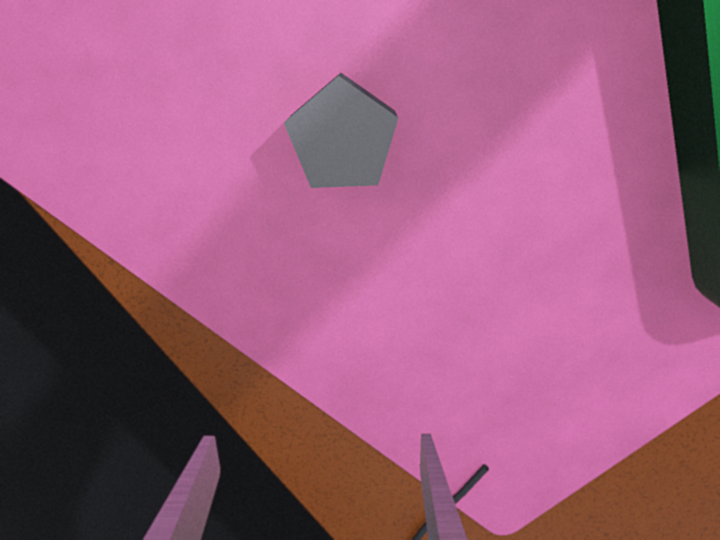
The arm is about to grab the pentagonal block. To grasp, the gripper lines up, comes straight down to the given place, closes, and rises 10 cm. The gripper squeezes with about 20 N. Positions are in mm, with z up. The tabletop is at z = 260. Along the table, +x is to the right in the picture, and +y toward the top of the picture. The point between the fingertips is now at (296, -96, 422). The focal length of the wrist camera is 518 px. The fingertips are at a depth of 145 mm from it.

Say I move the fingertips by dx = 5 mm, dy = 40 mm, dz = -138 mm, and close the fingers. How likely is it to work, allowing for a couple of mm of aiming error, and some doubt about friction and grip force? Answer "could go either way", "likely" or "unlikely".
likely

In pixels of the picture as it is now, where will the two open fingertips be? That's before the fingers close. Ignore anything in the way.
(288, 185) and (404, 184)

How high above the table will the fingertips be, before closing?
23 mm
